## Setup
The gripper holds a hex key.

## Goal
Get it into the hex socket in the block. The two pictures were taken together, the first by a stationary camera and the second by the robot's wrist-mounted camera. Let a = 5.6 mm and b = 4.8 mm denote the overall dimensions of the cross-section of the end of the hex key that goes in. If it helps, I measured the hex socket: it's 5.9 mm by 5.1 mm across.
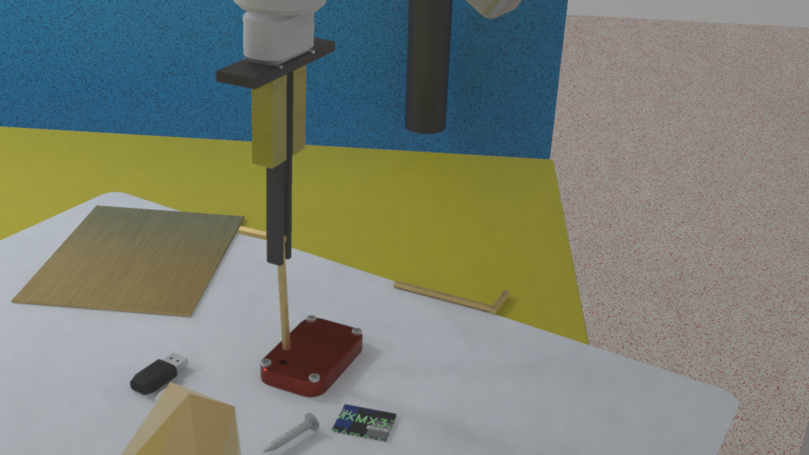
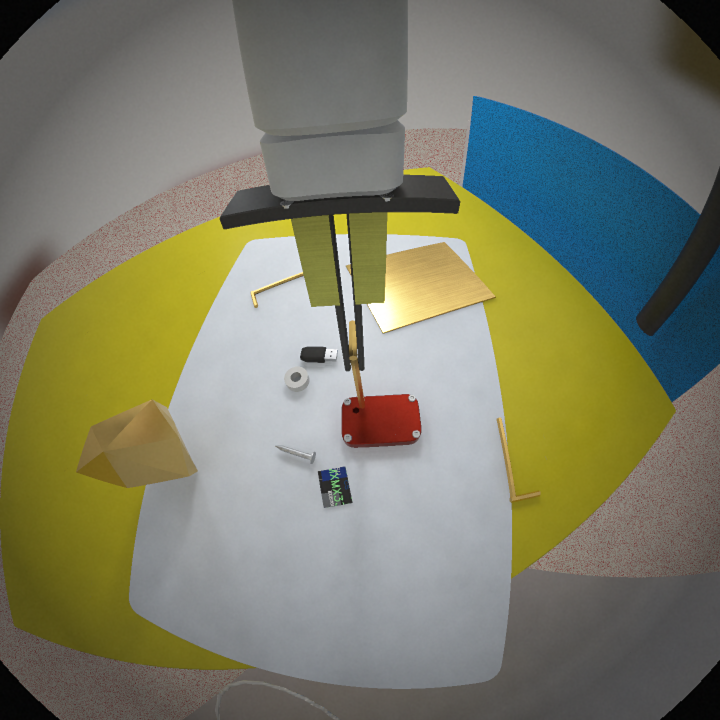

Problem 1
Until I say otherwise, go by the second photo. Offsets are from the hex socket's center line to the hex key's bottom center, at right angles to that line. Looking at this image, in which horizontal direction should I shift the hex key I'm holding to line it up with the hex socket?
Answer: To the left.
